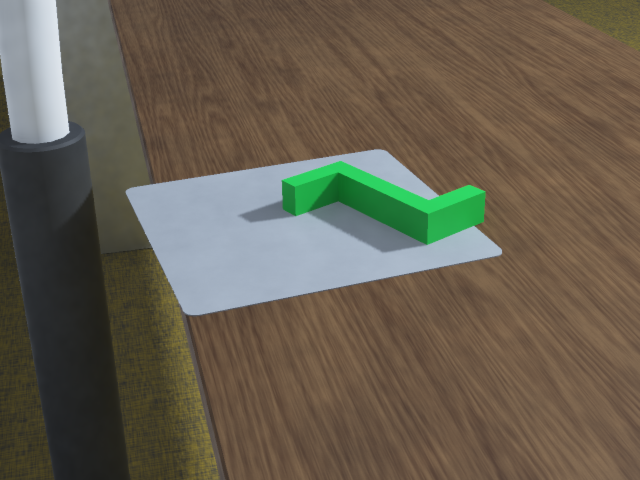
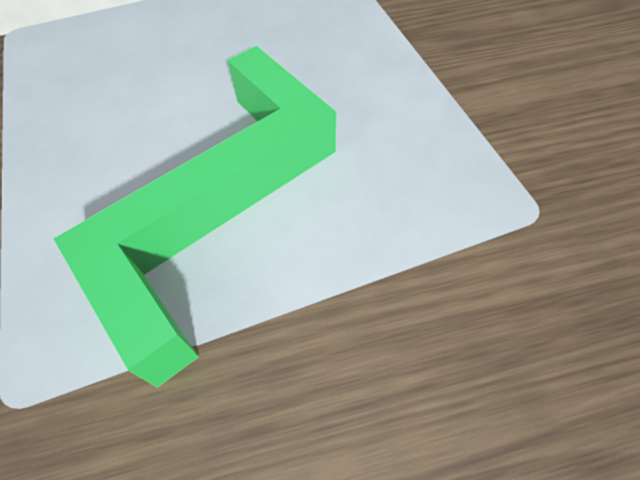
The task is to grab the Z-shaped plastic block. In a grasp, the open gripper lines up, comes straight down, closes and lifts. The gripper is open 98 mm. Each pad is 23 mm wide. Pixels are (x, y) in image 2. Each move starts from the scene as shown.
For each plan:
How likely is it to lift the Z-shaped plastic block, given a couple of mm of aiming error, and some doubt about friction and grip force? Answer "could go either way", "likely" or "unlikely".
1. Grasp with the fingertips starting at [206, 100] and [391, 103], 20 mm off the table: likely
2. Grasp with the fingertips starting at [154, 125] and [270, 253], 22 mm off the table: likely
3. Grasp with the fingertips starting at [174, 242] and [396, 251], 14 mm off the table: unlikely
